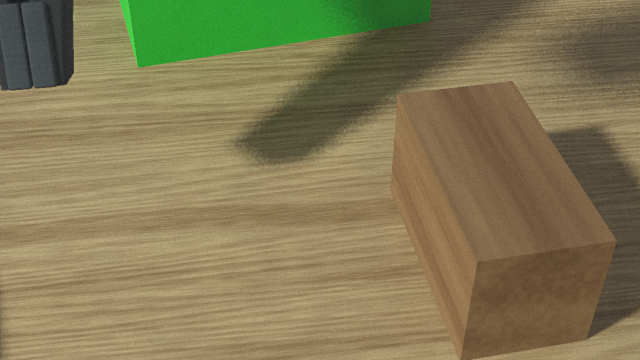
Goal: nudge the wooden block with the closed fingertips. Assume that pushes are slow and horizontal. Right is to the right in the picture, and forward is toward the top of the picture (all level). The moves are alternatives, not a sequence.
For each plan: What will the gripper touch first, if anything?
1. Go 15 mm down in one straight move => Nothing
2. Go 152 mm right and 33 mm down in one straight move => The wooden block
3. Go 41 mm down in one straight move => Nothing
